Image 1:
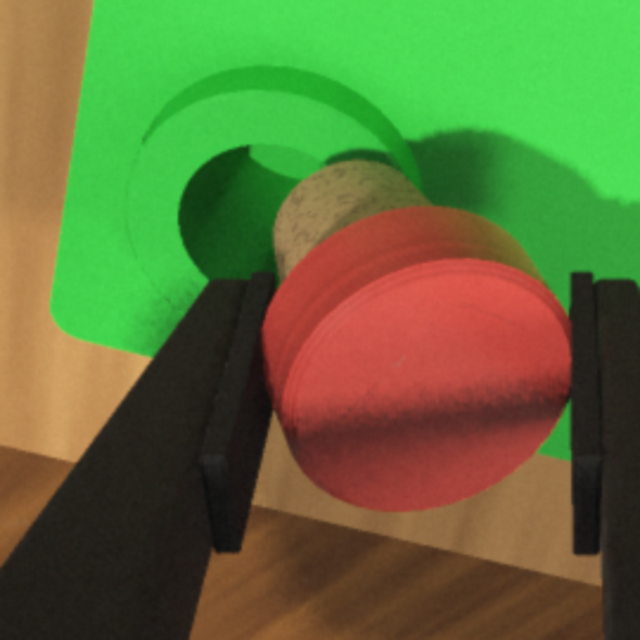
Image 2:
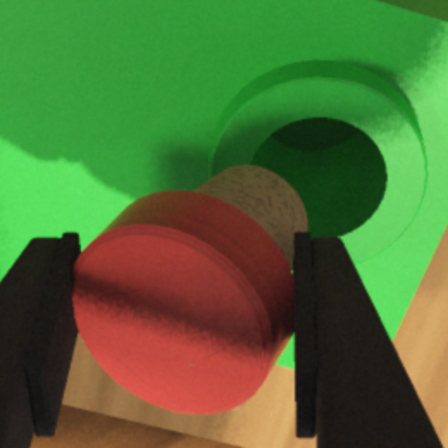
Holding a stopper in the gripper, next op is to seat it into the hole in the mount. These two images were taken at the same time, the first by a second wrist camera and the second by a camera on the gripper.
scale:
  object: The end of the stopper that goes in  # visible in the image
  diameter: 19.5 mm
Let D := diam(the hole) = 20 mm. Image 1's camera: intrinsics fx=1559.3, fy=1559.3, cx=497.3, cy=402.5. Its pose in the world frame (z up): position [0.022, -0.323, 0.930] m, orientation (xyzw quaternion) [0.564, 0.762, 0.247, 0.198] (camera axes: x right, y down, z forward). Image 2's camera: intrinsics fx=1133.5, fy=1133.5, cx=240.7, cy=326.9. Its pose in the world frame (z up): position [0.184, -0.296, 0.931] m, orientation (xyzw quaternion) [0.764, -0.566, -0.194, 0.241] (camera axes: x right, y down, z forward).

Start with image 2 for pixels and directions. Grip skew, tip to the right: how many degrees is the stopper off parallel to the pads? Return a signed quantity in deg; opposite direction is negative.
21

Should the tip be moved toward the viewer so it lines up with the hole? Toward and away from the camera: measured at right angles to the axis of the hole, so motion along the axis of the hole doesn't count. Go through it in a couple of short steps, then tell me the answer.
Image 2: tip at x=254, y=216, hole at x=317, y=181
Image 1: tip at x=349, y=230, hole at x=272, y=228
Let g be the gap along the axis, d the offset away from image 2's camera, and s the offset to the right in image 2
s ≈ -9.0 mm
In image 2 it looks 4.3 mm out along the axis: 0.48 g + 0.88 d + 0.05 s = 4.3
In image 1 it looks -2.0 mm out along the axis: 0.53 g - 0.8 d + 0.29 s = -2.0
Solving: g = 5.1 mm, d = 2.6 mm
Answer: yes

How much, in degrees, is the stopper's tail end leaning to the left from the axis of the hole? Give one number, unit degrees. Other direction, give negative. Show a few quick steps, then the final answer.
Tip at x=254, y=216
20 mm back along its center line: x=197, y=287
If it were straight, that would be at x=252, y=296
The difference has a component of 54.9 px to the left
At about 7.83 px/mm, that's 54.9 / 7.83 = 7.0 mm
Its tail end leans asin(7.0 / 20) = 20° that way, so its tip points to the right
Answer: 20

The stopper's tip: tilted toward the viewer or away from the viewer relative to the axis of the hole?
away

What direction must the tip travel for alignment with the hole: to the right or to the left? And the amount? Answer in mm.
right, 9.0 mm

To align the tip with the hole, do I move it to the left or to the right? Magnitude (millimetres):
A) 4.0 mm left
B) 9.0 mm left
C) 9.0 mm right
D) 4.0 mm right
C

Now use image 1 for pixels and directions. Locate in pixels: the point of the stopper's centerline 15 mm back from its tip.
x=390, y=308

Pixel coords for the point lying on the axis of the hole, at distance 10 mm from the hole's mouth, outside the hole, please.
x=258, y=279

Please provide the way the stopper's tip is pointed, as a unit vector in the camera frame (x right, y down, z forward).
[-0.33, -0.58, 0.74]

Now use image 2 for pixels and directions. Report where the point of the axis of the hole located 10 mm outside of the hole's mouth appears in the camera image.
x=319, y=216

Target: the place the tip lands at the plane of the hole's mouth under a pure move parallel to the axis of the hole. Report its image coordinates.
x=255, y=198

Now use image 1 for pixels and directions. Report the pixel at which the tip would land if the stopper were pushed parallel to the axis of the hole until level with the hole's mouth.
x=354, y=205
